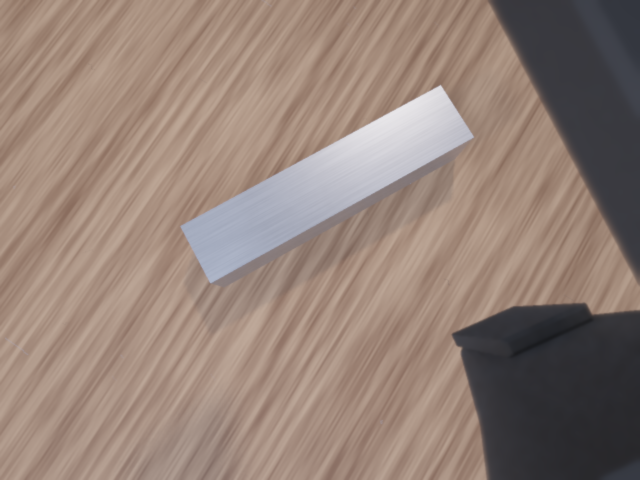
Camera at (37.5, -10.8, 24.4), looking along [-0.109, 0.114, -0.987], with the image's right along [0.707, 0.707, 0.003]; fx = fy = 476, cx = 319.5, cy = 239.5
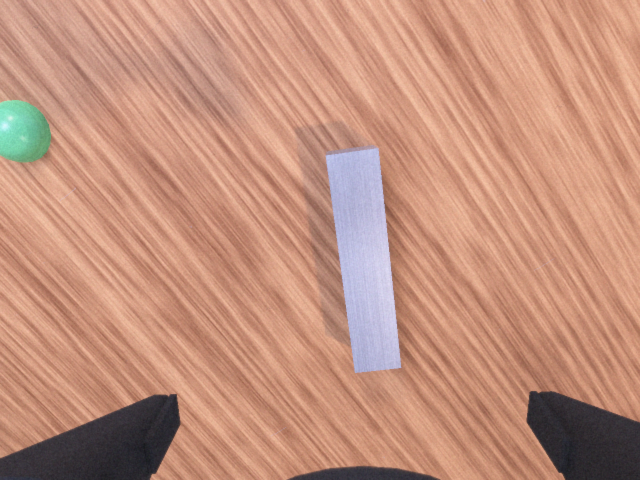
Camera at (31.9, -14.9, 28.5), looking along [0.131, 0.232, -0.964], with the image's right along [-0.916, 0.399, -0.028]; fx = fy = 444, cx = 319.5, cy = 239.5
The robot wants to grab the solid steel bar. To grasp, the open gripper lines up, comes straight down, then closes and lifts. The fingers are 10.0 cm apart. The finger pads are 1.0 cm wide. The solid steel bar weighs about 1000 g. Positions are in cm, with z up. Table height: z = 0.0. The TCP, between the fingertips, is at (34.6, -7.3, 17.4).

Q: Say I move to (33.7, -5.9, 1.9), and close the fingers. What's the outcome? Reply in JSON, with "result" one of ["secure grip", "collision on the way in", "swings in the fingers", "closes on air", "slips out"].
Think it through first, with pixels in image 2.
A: Open fingertips: (282, 267) and (442, 264)
Their height above the table: 1.9 cm
Way in: clear.
The fingers overlap it by 1.3 cm from their tips.
Width at the pads: 3.0 cm
Once gripped, the pads press on it about 5° from head-on.
Weight: about 1000 g
Center of mass: (364, 260), 0.3 cm horizontally from the middle of where it's gripped
The pads can hold that.
Answer: {"result": "secure grip"}
